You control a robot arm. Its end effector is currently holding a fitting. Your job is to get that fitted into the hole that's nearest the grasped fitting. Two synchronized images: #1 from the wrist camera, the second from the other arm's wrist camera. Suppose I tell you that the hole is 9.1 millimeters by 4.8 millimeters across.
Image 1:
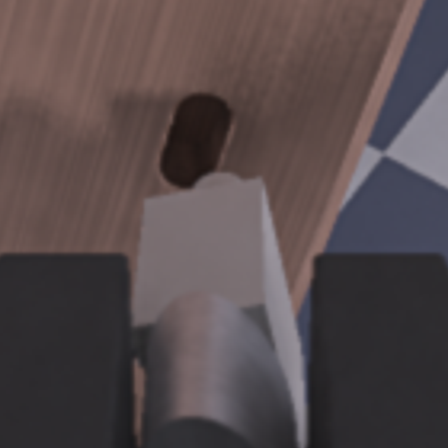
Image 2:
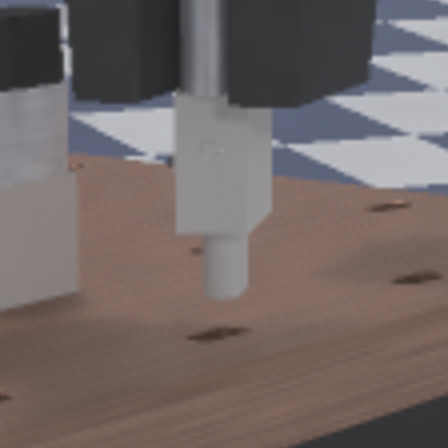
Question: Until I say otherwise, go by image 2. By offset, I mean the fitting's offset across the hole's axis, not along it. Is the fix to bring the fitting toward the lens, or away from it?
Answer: Away from the lens, 4.2 mm.

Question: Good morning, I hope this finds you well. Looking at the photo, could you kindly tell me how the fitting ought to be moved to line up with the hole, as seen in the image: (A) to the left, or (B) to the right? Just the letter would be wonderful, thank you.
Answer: A
